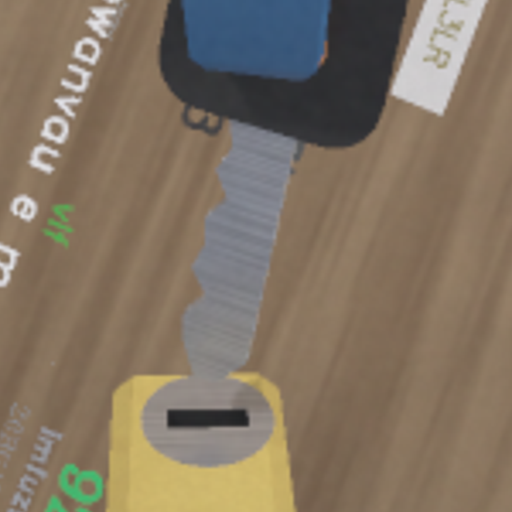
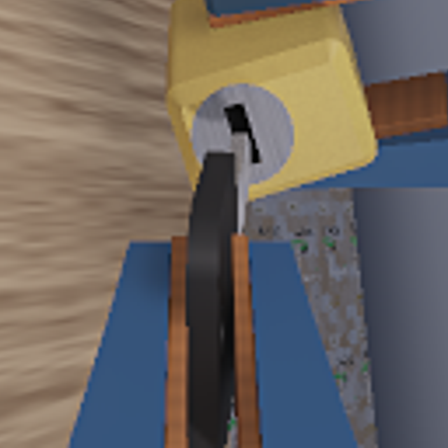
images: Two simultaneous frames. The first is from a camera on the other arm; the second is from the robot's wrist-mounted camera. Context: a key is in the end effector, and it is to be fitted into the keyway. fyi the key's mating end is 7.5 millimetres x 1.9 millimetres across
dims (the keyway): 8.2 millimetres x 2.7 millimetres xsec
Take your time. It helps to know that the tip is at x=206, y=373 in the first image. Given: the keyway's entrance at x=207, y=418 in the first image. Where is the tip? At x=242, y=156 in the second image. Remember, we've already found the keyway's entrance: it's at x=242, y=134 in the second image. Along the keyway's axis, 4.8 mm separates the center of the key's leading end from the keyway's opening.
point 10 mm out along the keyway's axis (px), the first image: x=208, y=328
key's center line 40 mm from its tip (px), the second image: x=212, y=307

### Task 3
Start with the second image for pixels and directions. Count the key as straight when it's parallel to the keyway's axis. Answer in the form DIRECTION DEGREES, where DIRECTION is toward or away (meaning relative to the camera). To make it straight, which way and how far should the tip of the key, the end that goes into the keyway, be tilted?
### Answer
toward 10

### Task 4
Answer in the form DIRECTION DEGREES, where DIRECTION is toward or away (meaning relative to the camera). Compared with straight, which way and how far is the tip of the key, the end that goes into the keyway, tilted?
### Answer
away 10
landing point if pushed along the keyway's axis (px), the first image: x=206, y=417
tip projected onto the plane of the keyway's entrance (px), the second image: x=241, y=136

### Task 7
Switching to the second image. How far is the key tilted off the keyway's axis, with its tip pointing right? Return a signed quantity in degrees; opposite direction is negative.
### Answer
6

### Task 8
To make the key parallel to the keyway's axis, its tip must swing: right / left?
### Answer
left
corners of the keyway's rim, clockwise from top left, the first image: x=166, y=410, x=247, y=408, x=249, y=427, x=166, y=428

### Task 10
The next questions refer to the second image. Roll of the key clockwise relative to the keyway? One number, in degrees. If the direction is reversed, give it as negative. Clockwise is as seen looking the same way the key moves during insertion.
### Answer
17
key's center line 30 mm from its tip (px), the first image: x=267, y=91

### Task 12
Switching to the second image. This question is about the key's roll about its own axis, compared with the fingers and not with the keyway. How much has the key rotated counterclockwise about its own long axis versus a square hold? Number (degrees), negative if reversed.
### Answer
-1

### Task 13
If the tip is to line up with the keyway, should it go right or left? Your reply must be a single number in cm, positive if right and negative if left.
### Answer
0.02
